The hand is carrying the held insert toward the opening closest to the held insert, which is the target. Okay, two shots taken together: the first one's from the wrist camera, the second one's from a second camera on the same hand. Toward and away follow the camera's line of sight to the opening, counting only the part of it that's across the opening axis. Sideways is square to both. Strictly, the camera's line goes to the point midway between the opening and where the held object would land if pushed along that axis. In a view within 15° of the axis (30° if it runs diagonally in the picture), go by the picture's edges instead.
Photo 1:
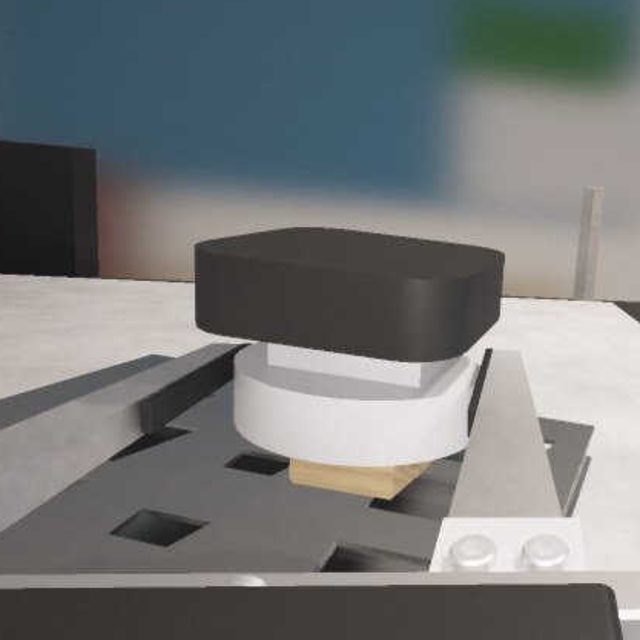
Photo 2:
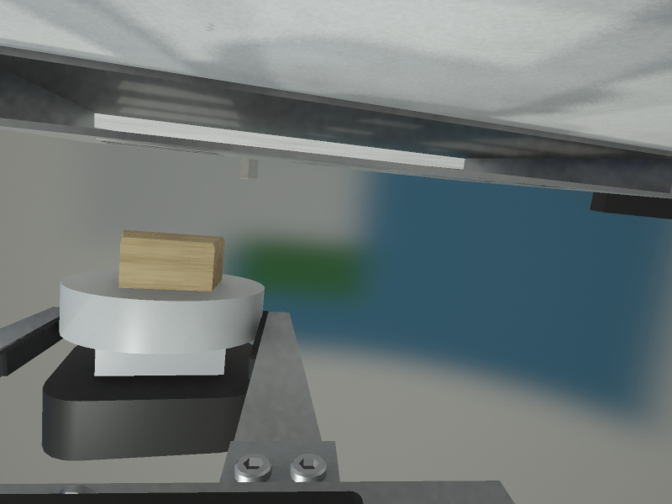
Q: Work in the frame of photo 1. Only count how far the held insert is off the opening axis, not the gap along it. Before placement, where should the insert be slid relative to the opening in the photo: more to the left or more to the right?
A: It should be slid more to the right.
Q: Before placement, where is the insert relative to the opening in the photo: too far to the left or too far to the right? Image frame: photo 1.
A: It's too far to the left.
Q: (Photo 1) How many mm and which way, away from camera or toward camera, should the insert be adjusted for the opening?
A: 2.5 mm toward the camera.
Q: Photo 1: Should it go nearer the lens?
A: Yes
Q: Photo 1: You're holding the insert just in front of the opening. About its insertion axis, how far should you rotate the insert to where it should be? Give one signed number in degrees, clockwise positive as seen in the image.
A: +3.6°
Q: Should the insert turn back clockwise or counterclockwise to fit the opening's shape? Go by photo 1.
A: clockwise
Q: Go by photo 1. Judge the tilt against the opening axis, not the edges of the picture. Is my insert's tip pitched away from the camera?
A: Yes.
